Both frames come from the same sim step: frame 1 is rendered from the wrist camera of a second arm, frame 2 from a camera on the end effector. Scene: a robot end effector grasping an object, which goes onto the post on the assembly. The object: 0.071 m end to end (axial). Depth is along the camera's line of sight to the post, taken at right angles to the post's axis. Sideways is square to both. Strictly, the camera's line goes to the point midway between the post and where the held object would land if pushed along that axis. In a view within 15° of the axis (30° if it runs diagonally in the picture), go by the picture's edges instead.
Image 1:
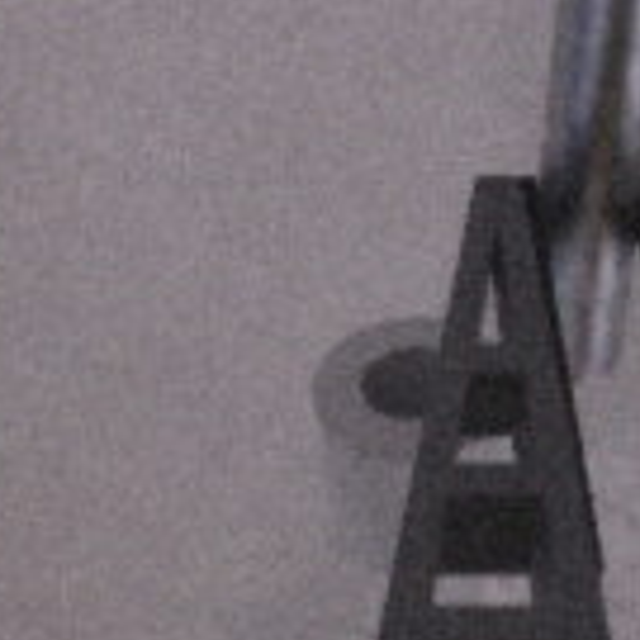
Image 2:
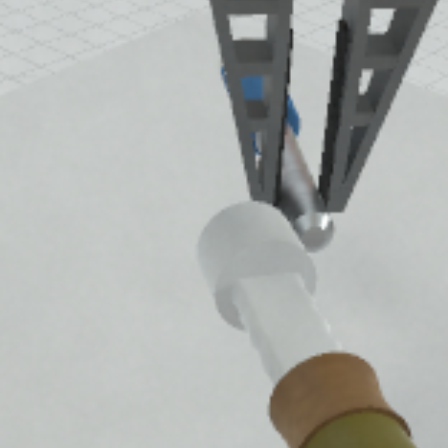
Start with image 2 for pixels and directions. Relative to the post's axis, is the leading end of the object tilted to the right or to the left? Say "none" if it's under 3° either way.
Left
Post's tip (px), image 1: [567, 366]
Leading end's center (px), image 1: [412, 382]
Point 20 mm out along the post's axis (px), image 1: [544, 539]
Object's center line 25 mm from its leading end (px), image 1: [433, 589]
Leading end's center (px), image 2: [244, 246]
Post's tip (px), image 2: [313, 237]
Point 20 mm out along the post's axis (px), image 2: [338, 299]
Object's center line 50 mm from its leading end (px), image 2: [339, 430]
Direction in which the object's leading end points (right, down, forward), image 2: [-0.18, -0.64, 0.74]
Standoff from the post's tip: 1.7 mm
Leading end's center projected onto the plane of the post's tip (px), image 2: [243, 241]
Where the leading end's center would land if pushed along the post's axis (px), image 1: [413, 366]
